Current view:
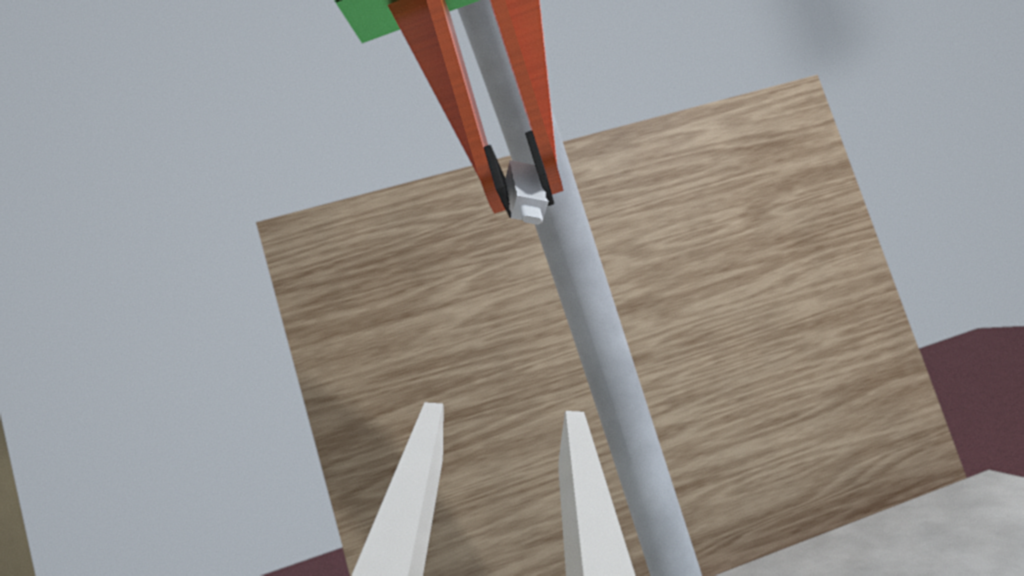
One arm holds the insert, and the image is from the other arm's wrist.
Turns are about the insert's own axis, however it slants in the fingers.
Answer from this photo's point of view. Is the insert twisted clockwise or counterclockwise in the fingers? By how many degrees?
31.3° clockwise
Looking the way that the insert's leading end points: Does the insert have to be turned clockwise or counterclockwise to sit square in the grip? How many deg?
31.3° clockwise
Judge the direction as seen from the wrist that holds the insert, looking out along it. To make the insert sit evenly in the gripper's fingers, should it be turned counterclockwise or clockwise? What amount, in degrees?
31.3° clockwise
